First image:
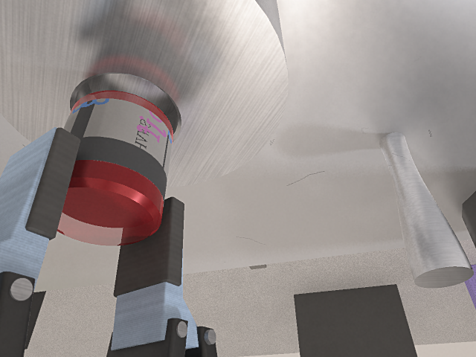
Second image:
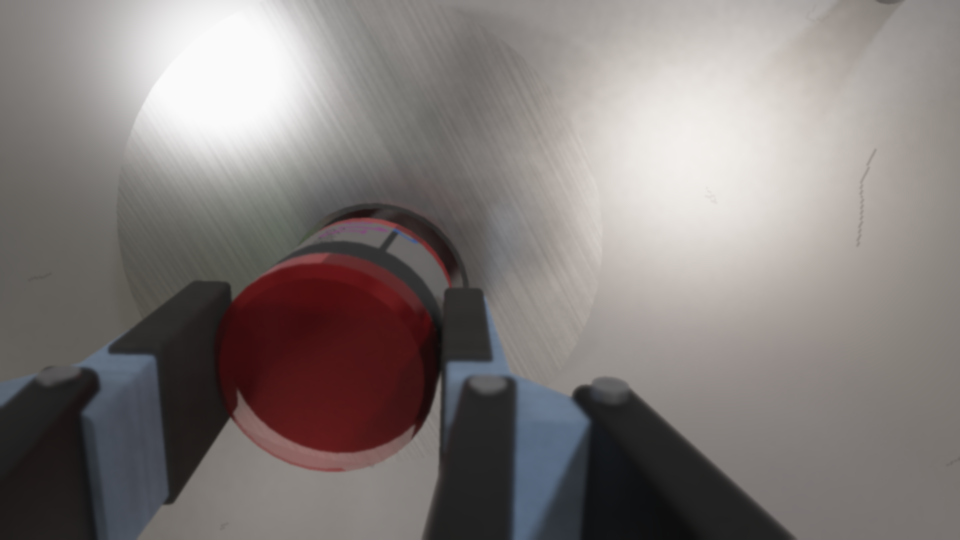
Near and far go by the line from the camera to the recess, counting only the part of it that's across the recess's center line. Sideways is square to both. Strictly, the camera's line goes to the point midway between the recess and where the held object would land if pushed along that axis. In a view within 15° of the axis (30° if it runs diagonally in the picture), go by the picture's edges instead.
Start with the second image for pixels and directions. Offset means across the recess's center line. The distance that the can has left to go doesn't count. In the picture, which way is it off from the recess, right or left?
left
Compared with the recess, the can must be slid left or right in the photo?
Right
